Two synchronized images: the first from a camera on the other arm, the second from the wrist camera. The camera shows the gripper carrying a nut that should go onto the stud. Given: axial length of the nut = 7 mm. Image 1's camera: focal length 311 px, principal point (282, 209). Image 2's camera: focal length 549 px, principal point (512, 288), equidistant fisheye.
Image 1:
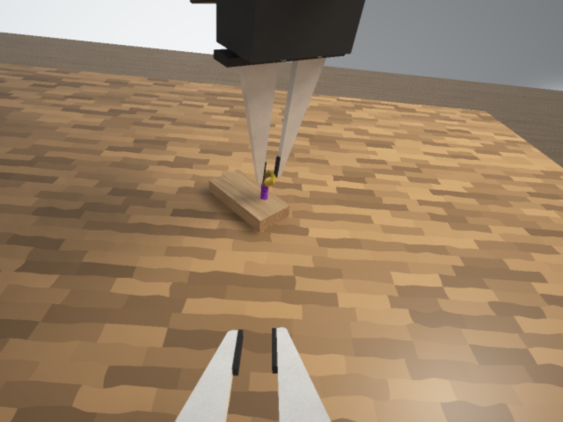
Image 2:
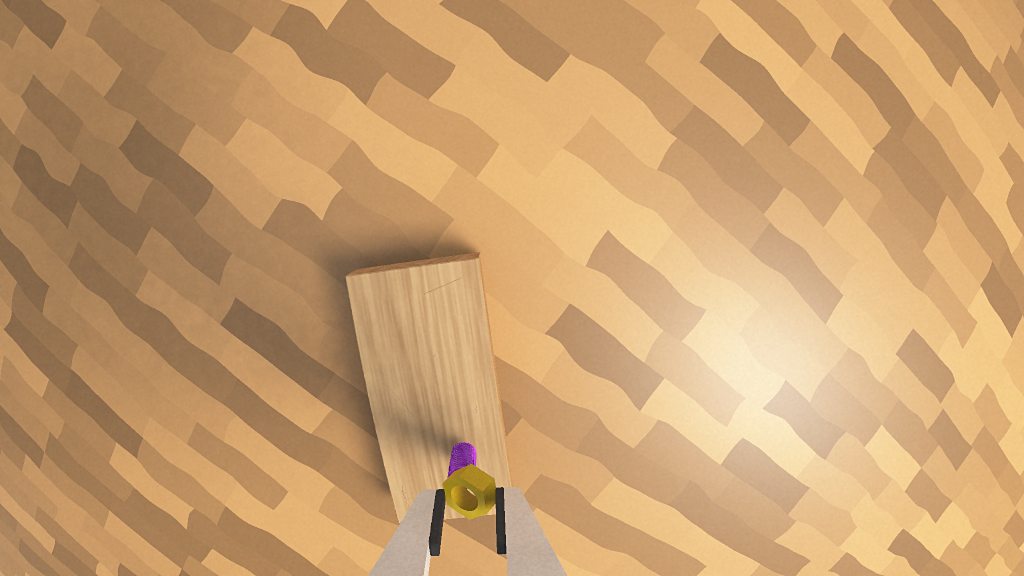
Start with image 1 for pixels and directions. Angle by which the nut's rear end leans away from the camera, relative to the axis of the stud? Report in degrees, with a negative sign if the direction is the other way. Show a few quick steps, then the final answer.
Leading end at (269, 180)
10 mm back along its center line: (266, 175)
If it were straight, that would be at (269, 172)
The difference has a component of 2.1 px nearer to the camera
At about 0.55 px/mm, that's 2.1 / 0.55 = 3.8 mm
Its rear end leans asin(3.8 / 10) = 22° that way, so its leading end points further from the camera
Answer: -22
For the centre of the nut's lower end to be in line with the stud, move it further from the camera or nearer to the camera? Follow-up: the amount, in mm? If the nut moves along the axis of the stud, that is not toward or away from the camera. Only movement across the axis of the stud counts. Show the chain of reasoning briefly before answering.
Image 1: leading end at (269, 180), stud at (265, 184)
Image 2: leading end at (476, 485), stud at (461, 478)
Let g be the gap along the axis, d the offset away from image 1's camera, and s the offset to the right in image 1
s ≈ 3.7 mm
In image 1 it looks 4.1 mm out along the axis: 0.83 g + 0.56 d = 4.1
In image 2 it looks 1.3 mm out along the axis: 0.5 g - 0.75 d + 0.43 s = 1.3
Solving: g = 3.2 mm, d = 2.5 mm
Answer: 2.5 mm nearer
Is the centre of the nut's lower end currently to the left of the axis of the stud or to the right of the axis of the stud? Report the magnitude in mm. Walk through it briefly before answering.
Leading end at (269, 180), stud at (265, 184)
Gap along the axis ≈ 3.3 mm
Pushed straight on, it lands at (268, 183)
Its miss has a component of 3.7 px to the right
Scale that way ≈ 1.02 px/mm
Offset = 3.7 / 1.02 = 3.6 mm
Answer: 3.6 mm right
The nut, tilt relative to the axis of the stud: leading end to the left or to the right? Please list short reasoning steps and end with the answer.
Leading end at (269, 180)
10 mm back along its center line: (266, 175)
If it were straight, that would be at (269, 172)
The difference has a component of 3.2 px to the left
At about 1.05 px/mm, that's 3.2 / 1.05 = 3.0 mm
Its rear end leans asin(3.0 / 10) = 17° that way, so its leading end points to the right
Answer: Right
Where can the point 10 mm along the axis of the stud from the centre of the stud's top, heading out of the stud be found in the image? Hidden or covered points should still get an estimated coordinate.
(265, 176)
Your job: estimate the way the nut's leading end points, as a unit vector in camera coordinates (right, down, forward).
[0.22, 0.47, 0.85]
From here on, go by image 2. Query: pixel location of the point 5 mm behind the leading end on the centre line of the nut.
(467, 495)
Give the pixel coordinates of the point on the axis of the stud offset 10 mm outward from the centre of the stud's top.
(459, 497)
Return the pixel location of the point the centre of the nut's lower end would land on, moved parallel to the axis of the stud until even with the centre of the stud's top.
(477, 479)
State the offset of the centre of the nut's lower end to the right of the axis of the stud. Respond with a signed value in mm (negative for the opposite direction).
4.4
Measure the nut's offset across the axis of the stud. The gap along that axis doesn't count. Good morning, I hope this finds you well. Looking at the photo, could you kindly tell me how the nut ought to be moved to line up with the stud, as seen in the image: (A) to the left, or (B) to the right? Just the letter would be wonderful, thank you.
A
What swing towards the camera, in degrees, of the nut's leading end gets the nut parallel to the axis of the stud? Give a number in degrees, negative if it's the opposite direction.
-11
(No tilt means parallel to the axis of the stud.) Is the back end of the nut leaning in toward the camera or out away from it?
away
